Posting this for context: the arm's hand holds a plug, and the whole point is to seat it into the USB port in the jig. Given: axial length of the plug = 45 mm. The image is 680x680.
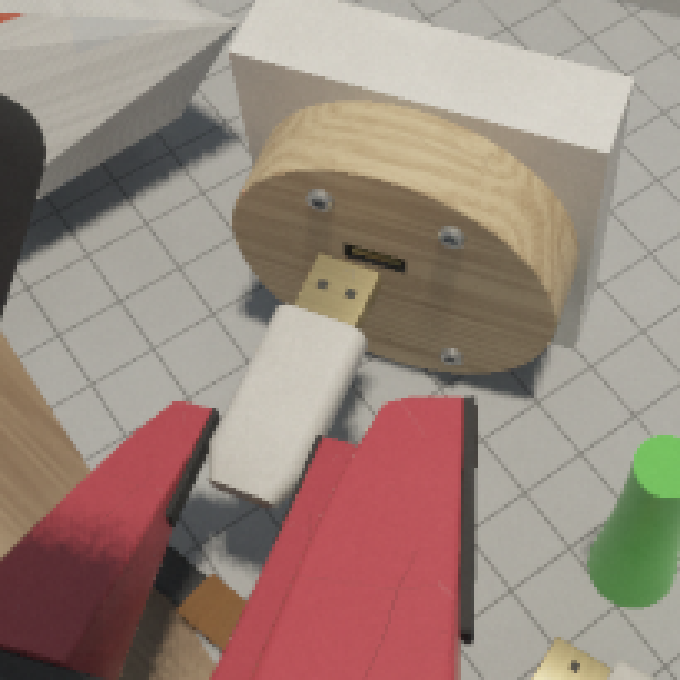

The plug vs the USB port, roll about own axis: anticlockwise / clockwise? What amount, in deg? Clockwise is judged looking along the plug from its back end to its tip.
anticlockwise, 2 degrees
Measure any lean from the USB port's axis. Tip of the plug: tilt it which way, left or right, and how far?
2° to the left
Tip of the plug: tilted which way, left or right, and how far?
2° to the right
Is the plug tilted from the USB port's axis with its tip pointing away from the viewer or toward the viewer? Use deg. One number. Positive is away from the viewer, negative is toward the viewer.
-6
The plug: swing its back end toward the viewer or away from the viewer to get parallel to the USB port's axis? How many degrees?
toward, 6 degrees
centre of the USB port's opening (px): [374, 258]
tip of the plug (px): [351, 268]
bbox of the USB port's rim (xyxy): [342, 242, 406, 274]
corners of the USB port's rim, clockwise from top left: [342, 242], [406, 260], [406, 274], [344, 256]
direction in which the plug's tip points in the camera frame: [0.35, -0.84, 0.41]
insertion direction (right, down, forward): [0.29, -0.82, 0.50]
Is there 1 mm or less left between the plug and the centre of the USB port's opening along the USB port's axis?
no
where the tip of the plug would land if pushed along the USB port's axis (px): [362, 243]
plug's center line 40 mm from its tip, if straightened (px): [265, 462]
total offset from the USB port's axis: 4.4 mm
